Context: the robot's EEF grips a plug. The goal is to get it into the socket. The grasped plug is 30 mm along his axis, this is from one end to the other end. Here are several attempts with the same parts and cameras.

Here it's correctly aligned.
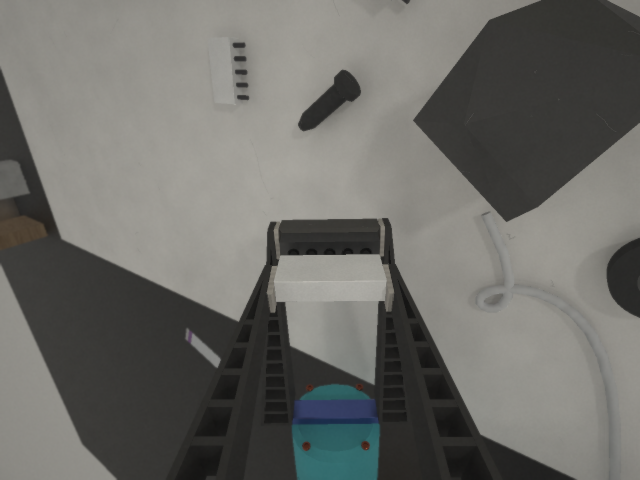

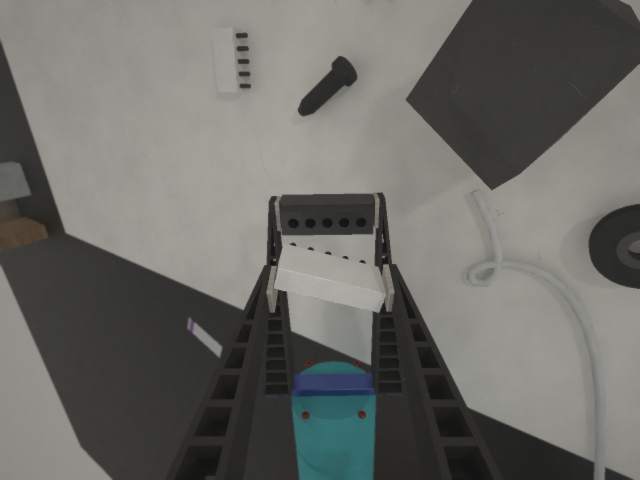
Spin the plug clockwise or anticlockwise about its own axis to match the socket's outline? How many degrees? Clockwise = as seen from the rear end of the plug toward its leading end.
anticlockwise, 17°
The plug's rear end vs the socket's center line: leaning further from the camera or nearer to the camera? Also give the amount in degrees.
0°
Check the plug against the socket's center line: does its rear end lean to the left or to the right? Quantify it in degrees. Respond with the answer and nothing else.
right, 2°
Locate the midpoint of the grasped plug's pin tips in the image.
x=328, y=254
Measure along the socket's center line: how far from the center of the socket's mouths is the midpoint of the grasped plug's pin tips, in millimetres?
15 mm

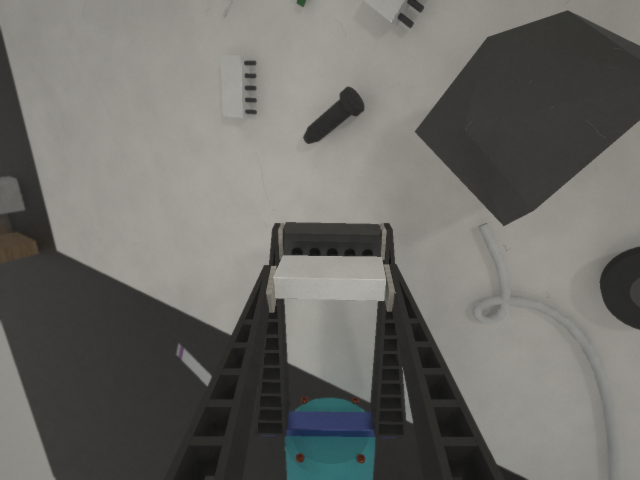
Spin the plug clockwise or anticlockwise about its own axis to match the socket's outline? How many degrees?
clockwise, 2°
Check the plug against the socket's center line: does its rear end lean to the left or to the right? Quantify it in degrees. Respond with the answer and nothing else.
left, 4°
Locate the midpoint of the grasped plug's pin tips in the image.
x=333, y=257
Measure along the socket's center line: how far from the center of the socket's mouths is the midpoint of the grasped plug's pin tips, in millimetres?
4 mm

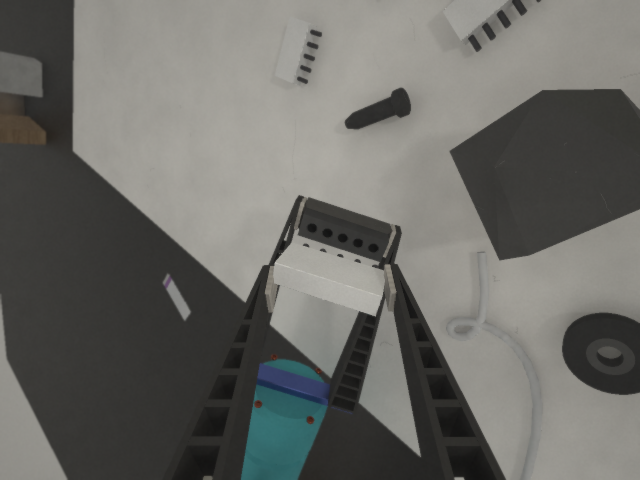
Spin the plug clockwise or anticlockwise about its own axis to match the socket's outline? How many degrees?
clockwise, 5°
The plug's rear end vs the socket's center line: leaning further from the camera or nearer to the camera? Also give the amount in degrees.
nearer, 1°
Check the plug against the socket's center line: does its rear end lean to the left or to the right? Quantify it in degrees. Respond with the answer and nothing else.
left, 7°
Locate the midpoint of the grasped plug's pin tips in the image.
x=340, y=257
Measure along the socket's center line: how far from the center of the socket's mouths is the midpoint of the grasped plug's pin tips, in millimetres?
20 mm

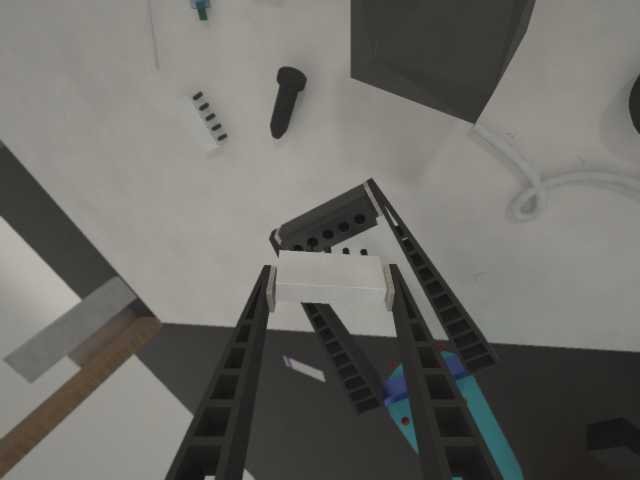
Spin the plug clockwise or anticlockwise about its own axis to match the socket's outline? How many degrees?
anticlockwise, 34°
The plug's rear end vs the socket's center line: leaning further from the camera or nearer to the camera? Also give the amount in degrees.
further, 8°
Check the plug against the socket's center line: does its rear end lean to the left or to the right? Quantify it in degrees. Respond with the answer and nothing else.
right, 2°
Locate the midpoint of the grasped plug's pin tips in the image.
x=327, y=249
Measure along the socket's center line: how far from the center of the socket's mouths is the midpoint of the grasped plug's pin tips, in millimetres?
7 mm

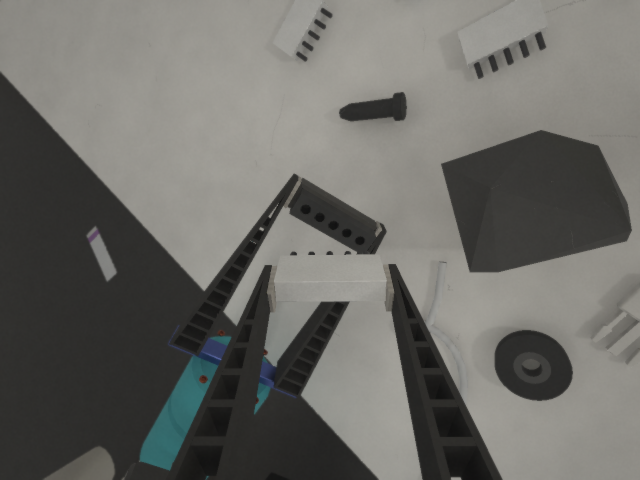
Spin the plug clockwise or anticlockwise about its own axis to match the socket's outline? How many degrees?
clockwise, 33°
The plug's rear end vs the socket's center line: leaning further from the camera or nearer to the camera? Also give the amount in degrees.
further, 1°
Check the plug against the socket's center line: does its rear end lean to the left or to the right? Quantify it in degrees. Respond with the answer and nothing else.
left, 1°
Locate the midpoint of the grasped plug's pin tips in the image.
x=329, y=254
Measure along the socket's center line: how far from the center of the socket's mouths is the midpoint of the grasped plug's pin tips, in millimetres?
23 mm

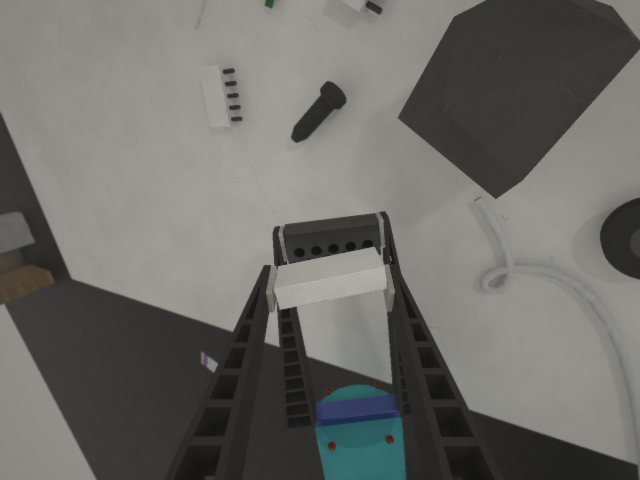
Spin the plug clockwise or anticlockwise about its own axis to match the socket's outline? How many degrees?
clockwise, 5°
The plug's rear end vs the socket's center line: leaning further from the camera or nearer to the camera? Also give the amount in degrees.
nearer, 3°
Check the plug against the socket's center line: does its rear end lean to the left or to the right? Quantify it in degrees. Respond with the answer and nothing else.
right, 1°
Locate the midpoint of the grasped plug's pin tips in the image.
x=327, y=257
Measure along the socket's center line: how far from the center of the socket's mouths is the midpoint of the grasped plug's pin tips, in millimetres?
9 mm

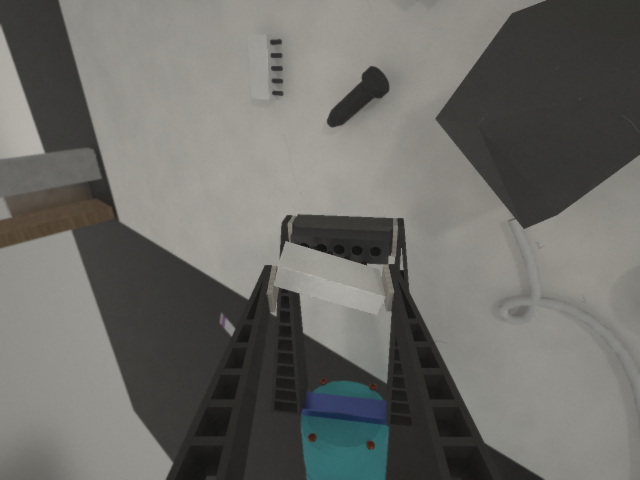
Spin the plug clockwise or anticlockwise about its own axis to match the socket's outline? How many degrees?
anticlockwise, 20°
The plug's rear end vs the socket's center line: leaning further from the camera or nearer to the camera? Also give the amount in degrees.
nearer, 2°
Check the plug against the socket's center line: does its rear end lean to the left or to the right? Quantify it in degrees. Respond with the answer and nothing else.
right, 8°
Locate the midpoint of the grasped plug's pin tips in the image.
x=329, y=254
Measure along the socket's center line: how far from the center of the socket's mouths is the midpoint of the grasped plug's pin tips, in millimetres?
3 mm
